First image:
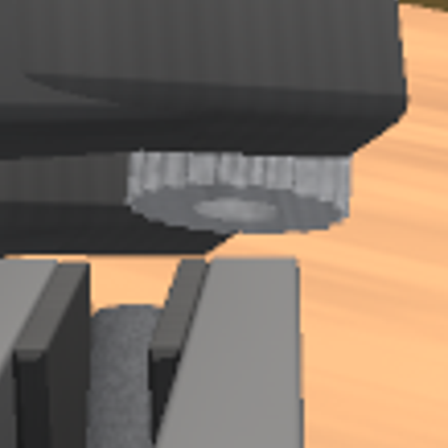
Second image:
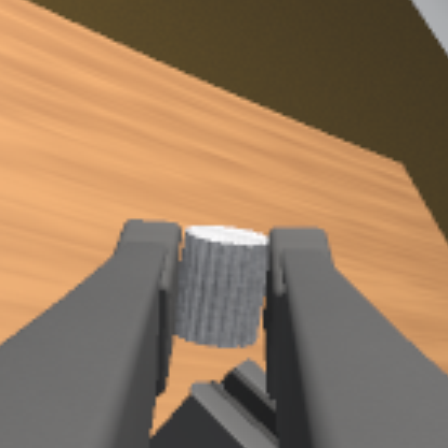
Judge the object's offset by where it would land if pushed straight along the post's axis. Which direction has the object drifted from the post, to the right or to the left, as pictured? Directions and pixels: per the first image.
It has drifted to the right.
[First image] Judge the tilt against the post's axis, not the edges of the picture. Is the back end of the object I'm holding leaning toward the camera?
Yes.
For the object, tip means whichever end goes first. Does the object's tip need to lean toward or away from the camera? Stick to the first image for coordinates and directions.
It needs to lean toward the camera.
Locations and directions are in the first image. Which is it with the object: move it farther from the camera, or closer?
Move it closer to the camera, 2 mm.
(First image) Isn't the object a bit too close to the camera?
No
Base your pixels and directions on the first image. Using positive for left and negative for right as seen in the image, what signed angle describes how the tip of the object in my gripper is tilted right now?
2°
